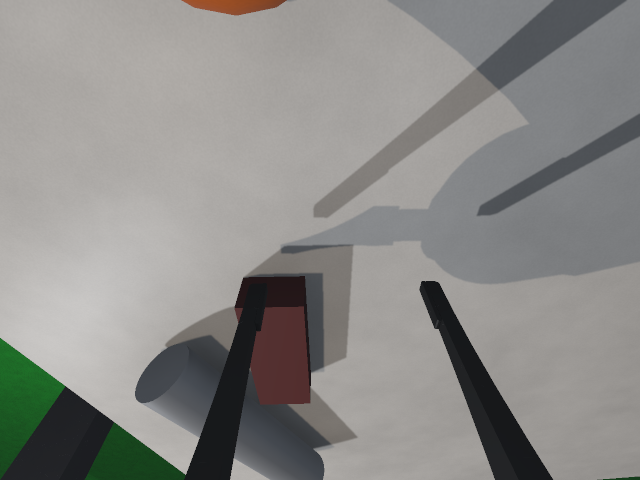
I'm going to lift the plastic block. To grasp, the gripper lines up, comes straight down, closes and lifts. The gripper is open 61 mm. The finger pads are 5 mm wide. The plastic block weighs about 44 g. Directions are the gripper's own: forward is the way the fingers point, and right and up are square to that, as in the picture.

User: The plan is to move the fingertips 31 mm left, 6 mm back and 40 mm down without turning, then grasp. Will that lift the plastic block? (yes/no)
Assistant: no
